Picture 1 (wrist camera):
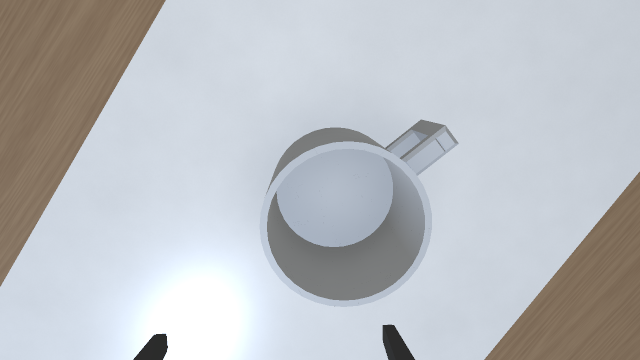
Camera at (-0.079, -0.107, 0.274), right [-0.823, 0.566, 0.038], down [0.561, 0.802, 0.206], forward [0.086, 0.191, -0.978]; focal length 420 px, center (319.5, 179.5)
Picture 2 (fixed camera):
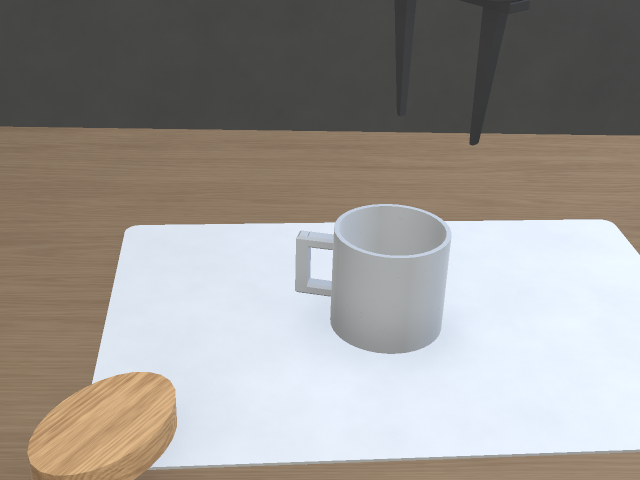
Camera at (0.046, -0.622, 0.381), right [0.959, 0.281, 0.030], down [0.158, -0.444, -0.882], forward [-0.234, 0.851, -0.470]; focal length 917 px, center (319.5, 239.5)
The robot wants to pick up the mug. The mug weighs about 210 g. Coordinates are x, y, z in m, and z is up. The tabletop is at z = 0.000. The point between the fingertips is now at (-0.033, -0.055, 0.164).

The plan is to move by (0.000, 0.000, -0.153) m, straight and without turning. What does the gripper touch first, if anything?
Nothing

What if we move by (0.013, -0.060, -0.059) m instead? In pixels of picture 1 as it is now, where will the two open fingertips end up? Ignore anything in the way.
(93, 160) and (249, 156)
